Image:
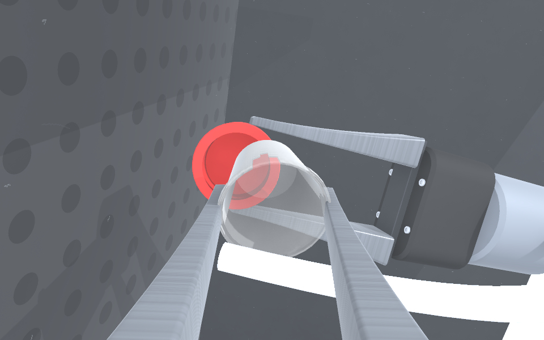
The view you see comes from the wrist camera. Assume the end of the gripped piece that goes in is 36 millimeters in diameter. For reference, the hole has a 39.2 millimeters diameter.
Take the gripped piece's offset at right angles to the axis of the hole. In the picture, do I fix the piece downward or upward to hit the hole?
Fix it upward in the picture.
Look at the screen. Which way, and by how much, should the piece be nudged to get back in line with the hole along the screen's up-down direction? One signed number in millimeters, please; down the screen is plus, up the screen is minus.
-1.1 mm
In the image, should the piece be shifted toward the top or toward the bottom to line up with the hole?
Toward the top
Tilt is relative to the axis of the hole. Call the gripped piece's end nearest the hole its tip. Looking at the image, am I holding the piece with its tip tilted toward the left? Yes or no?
Yes
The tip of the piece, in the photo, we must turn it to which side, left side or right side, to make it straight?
right
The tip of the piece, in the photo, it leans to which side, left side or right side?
left
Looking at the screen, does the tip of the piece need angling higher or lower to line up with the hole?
Lower
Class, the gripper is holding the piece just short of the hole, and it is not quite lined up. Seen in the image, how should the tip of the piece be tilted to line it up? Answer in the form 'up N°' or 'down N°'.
down 17°
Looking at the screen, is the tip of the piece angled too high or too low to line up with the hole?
Too high
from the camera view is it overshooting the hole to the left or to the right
to the right
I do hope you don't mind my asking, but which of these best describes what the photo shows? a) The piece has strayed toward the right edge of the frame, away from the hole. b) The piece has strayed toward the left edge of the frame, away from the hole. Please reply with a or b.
a
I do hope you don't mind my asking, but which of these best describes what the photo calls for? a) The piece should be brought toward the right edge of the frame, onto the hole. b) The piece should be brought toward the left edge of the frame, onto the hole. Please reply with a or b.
b
